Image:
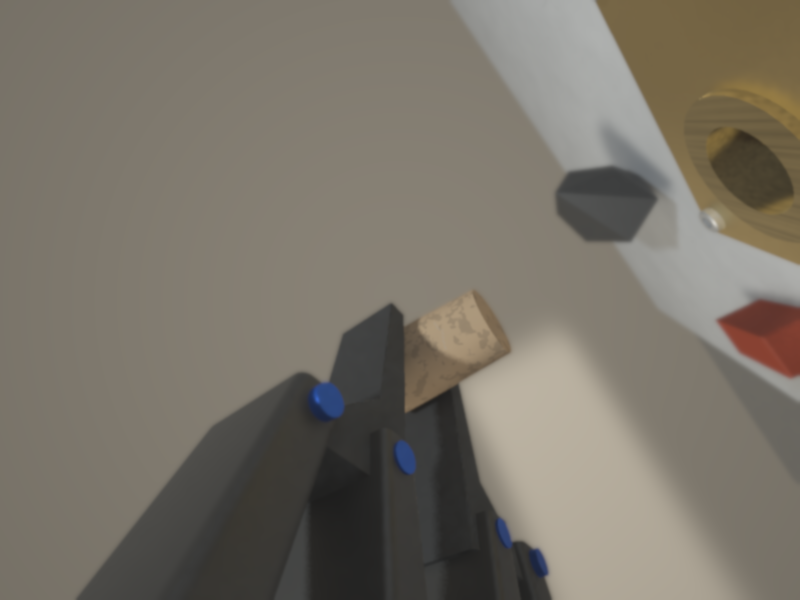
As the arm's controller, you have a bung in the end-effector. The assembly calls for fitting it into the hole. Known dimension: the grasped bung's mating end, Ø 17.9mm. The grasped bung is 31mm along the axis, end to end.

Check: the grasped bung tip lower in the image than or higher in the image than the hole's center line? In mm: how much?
higher, 0.2 mm

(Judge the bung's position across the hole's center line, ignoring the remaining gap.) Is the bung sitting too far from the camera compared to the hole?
No

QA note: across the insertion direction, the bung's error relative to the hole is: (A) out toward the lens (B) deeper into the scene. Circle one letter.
A

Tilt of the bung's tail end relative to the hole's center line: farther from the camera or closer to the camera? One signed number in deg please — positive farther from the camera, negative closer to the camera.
-1.3

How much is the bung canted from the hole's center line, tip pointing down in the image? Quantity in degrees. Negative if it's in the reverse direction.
1.6

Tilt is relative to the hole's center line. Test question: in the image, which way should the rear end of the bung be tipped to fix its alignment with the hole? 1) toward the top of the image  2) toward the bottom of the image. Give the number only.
2
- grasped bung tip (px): (492, 320)
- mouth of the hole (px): (745, 171)
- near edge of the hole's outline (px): (774, 154)
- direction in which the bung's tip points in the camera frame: [0.79, -0.51, -0.34]
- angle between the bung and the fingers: 90.0°

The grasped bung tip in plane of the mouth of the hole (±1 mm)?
no
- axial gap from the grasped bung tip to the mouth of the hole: 51.3 mm
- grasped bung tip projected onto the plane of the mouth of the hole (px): (747, 168)
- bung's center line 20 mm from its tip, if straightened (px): (421, 362)
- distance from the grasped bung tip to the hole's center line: 1.0 mm
